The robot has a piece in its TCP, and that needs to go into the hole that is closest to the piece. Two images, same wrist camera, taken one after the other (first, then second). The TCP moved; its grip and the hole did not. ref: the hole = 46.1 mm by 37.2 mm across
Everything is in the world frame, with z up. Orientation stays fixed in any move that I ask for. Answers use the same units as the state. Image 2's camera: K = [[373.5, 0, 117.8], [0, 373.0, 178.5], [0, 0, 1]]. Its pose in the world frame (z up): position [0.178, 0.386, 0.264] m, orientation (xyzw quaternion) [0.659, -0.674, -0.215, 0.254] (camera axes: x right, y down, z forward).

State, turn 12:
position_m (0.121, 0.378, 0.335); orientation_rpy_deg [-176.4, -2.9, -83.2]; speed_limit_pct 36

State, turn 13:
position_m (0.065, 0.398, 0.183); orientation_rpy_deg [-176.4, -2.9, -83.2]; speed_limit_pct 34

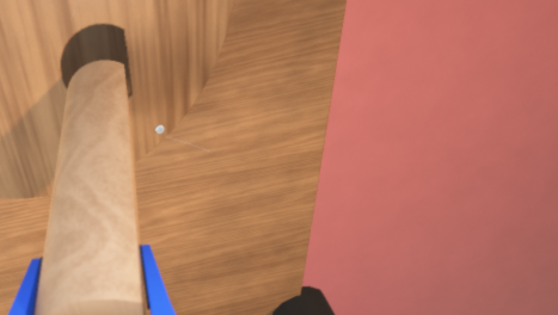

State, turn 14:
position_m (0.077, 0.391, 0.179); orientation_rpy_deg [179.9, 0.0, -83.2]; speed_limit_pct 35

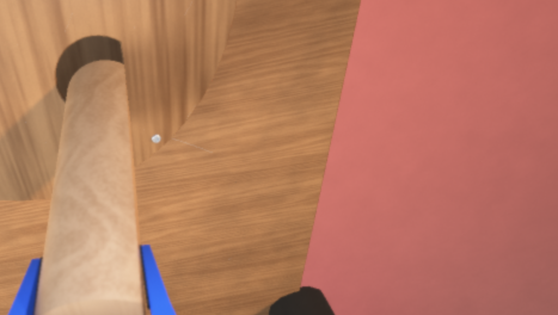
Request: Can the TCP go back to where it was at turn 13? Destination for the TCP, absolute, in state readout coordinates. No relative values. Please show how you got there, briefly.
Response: Now at (0.077, 0.391, 0.179)
Move by (-0.012, 0.007, 0.004)
x: 0.077 - 0.012 = 0.065
y: 0.391 + 0.007 = 0.398
z: 0.179 + 0.004 = 0.183
Answer: (0.065, 0.398, 0.183)
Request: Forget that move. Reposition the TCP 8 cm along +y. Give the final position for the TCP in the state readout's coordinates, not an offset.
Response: (0.077, 0.471, 0.179)
